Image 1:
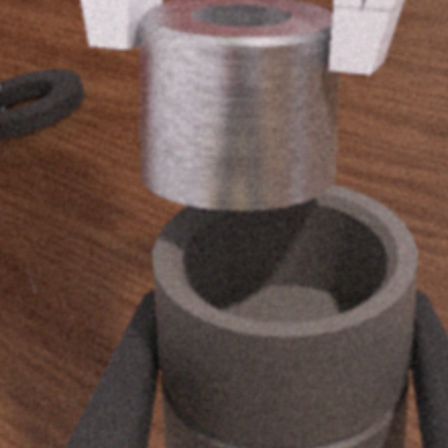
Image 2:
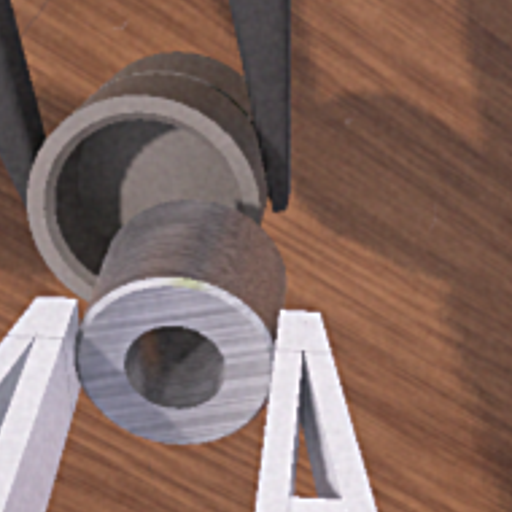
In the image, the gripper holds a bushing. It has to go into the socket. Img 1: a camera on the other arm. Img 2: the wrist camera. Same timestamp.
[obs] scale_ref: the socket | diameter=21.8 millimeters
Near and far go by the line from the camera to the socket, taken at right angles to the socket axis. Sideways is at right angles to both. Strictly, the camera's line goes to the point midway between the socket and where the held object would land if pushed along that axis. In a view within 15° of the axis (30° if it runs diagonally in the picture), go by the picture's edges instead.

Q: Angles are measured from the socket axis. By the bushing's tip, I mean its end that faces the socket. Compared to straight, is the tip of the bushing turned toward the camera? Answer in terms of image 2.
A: Yes
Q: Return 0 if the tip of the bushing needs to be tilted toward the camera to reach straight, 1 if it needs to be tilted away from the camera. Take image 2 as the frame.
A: 1
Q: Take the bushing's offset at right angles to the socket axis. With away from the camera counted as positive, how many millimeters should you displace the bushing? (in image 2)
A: -3.5 mm
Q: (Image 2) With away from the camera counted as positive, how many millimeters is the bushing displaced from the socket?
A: 3.5 mm
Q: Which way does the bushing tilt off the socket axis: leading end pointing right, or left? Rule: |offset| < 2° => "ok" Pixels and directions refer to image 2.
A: Left
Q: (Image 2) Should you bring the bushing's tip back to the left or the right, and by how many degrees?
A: The right, 5°
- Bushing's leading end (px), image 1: [238, 172]
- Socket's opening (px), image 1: [285, 249]
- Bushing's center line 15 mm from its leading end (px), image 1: [240, 40]
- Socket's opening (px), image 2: [143, 210]
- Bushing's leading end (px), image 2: [195, 280]
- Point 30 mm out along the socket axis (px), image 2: [88, 300]
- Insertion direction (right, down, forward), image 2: [0.01, -0.32, 0.95]
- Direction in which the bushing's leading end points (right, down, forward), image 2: [0.00, -0.49, 0.87]
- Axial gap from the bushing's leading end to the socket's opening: 4.4 mm
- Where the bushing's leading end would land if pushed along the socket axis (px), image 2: [200, 268]
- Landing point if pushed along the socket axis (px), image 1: [239, 206]
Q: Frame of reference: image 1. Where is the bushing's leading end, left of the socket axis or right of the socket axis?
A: Left
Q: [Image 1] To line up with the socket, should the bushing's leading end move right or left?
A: Right
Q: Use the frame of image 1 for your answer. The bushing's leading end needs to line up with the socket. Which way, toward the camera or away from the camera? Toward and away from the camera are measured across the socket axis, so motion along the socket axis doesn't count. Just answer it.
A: Toward
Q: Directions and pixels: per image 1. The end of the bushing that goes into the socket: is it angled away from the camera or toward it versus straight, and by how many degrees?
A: Toward the camera, 11°
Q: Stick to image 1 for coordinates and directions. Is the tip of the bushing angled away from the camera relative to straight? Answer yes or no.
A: no
